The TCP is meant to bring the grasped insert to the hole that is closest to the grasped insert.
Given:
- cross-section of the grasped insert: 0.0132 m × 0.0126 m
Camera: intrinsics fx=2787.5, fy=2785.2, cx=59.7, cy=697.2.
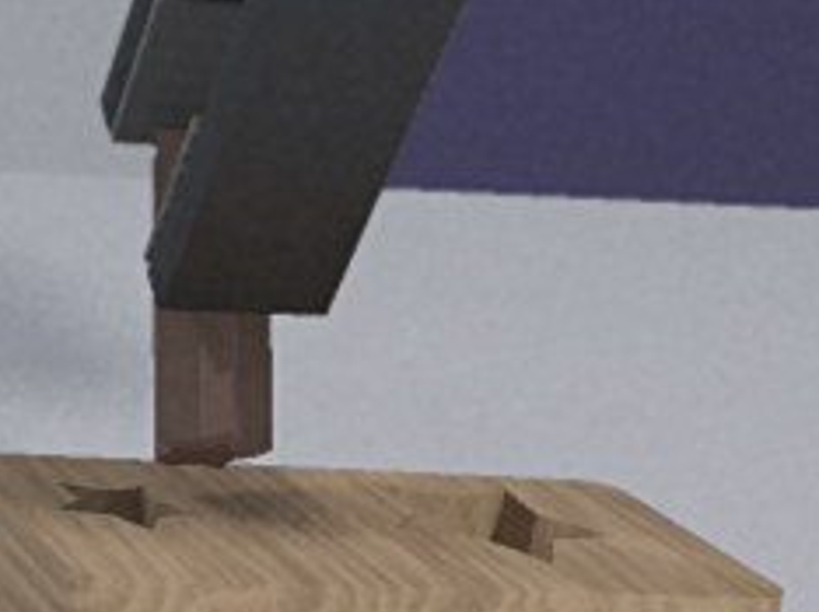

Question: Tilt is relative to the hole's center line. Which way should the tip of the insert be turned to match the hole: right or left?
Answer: Left
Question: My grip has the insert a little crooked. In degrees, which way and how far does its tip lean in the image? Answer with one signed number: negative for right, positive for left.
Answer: -9.4°
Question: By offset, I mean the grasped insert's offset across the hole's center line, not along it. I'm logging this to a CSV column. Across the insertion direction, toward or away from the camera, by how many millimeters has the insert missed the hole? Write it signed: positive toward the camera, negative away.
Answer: -3.4
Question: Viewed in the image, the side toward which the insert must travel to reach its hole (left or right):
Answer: Left
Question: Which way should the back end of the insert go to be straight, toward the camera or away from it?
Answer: Toward the camera, by 32.0°.
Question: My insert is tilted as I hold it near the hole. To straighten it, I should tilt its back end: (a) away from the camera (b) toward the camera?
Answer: b
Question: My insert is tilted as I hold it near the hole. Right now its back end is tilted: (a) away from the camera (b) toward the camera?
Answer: a
